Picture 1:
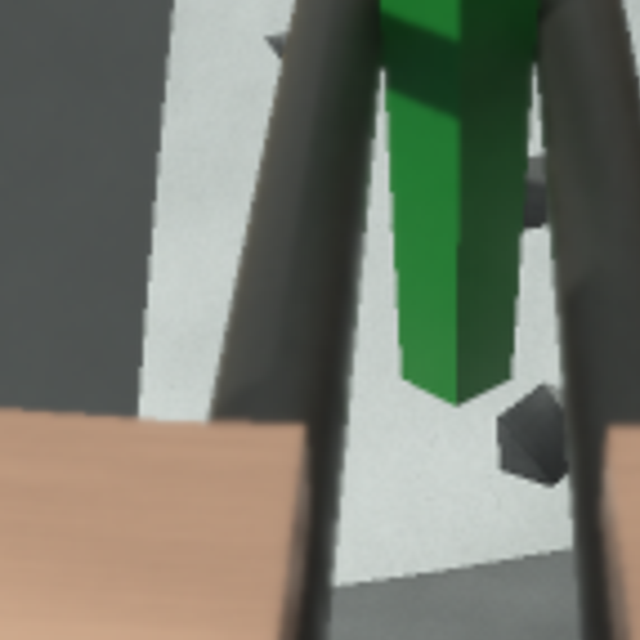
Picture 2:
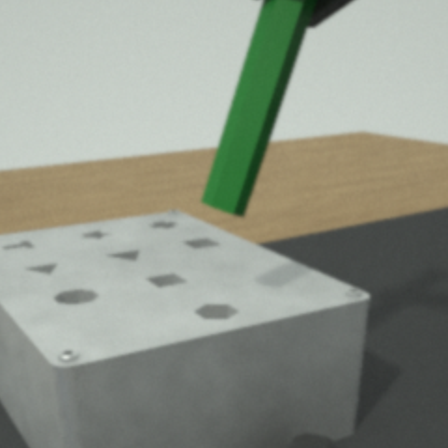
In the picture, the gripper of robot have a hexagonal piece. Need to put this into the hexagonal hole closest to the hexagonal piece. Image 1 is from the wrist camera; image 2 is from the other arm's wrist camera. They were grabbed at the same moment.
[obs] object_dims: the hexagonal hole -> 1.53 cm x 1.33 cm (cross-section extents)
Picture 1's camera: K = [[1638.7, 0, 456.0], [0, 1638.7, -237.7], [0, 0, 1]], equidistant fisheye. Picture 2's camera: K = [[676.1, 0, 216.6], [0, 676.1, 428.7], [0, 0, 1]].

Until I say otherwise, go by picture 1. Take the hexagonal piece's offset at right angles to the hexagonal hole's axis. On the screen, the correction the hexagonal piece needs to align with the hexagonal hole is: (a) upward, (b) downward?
(a) upward
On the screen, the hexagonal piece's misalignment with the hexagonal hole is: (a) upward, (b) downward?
(b) downward
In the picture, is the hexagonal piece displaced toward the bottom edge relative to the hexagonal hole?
Yes
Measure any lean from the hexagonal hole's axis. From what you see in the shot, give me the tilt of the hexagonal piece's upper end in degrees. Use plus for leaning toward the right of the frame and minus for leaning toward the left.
21°
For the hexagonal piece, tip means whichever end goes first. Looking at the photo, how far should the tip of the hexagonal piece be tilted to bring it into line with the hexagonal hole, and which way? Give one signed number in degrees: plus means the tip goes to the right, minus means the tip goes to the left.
21°
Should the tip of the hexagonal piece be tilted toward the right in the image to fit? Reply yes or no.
yes
